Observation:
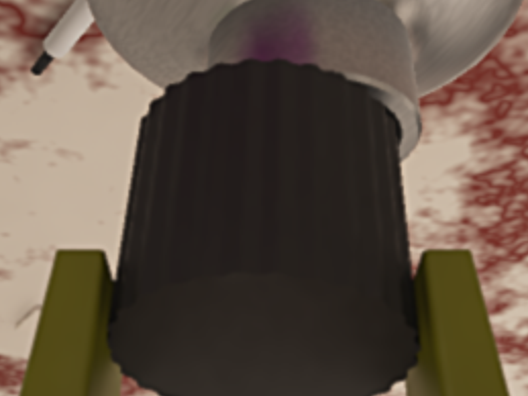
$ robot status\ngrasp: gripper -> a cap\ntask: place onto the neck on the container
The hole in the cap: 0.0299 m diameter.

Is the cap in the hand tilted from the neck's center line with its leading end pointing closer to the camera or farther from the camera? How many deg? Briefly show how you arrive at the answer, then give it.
Leading end at (267, 147)
20 mm back along its center line: (263, 289)
If it were straight, that would be at (268, 297)
The difference has a component of 7.2 px closer to the camera
At about 3.63 px/mm, that's 7.2 / 3.63 = 2.0 mm
Its tail end leans asin(2.0 / 20) = 6° that way, so its leading end points farther from the camera
Answer: farther, 6°

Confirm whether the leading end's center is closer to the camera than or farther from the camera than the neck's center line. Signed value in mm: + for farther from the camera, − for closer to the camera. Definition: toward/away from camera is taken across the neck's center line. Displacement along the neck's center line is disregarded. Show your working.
Leading end at (267, 147), neck at (312, 139)
Gap along the axis ≈ 3.4 mm
Pushed straight on, it lands at (267, 125)
Its miss has a component of 15.5 px closer to the camera
Scale that way ≈ 4.13 px/mm
Offset = 15.5 / 4.13 = 3.8 mm
Answer: -3.8

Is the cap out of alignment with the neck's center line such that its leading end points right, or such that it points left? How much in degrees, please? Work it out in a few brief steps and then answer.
Leading end at (267, 147)
20 mm back along its center line: (263, 289)
If it were straight, that would be at (268, 297)
The difference has a component of 4.3 px left
At about 8.79 px/mm, that's 4.3 / 8.79 = 0.5 mm
Its tail end leans asin(0.5 / 20) = 1° that way, so its leading end points right
Answer: right, 1°
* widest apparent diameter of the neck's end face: 209 px
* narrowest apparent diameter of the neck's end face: 114 px
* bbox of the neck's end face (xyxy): [208, 77, 417, 191]
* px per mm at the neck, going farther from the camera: 4.0
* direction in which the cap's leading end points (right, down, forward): [0.03, -0.70, 0.72]
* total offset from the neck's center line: 7.1 mm
